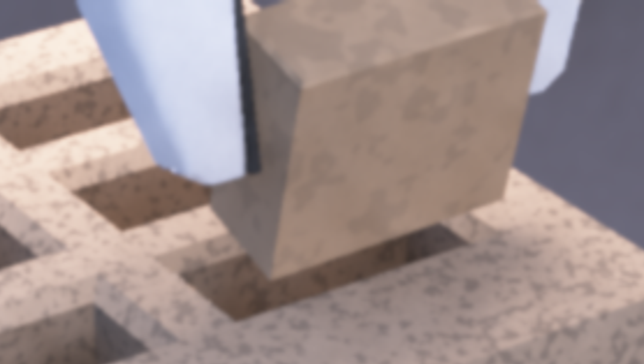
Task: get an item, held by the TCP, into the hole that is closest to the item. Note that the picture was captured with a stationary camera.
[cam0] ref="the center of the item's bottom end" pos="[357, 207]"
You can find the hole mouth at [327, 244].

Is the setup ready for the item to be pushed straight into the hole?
Not yet. Swing the item's back end 7.3° to the left and 13.2° further from the camera, pivoting on its bottom. Shift the item 3 mm to the left and 1 mm further from the camera. Then guide it straight in.

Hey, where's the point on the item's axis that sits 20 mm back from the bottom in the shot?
[392, 19]

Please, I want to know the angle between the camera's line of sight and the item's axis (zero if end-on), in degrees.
49.3°

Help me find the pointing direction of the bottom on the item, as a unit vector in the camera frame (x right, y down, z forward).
[-0.10, 0.66, 0.75]

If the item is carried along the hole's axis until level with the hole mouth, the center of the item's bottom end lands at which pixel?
[356, 253]
